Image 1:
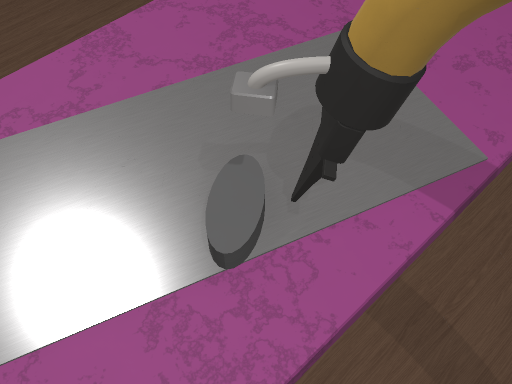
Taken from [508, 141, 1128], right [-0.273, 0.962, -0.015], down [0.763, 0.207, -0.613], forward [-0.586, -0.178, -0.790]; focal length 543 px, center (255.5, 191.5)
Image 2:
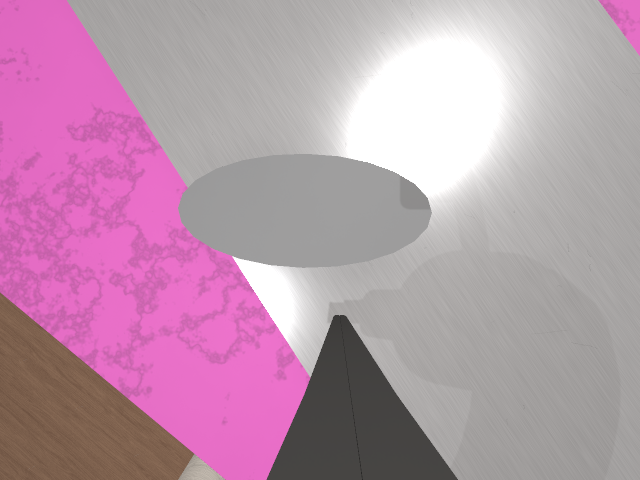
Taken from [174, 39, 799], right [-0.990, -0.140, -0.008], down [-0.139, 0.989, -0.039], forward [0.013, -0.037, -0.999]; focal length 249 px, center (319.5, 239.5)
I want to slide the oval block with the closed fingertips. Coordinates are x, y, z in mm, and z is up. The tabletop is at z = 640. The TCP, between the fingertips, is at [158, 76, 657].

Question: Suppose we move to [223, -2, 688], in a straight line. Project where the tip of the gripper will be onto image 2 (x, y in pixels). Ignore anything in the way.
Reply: [226, 145]

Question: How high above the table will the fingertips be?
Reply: 48 mm

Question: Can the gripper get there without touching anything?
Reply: No.

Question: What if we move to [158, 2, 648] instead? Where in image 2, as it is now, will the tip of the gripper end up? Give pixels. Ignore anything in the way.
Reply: [355, 193]
